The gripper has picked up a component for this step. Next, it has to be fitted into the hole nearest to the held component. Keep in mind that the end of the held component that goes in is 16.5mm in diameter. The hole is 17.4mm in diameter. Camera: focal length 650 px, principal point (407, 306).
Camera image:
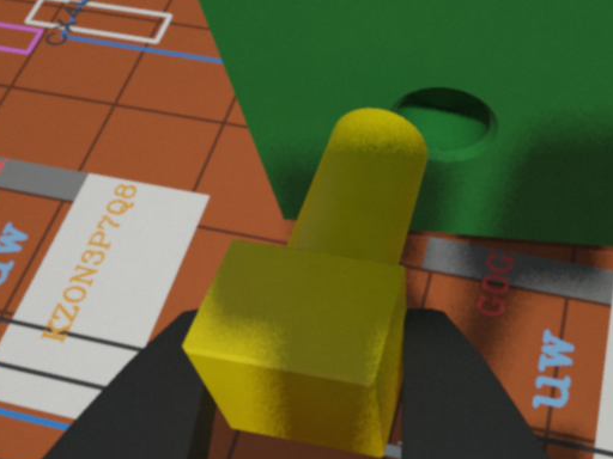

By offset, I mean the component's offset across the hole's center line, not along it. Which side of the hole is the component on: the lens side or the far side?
the lens side
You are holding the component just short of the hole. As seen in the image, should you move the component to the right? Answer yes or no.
Yes
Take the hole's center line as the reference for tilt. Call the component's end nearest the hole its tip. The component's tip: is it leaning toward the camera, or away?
away
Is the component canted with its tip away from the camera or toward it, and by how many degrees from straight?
Tip away from the camera, 9°
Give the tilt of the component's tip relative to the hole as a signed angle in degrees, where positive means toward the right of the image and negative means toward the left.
+6°
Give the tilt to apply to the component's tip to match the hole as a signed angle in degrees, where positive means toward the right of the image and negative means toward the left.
-6°
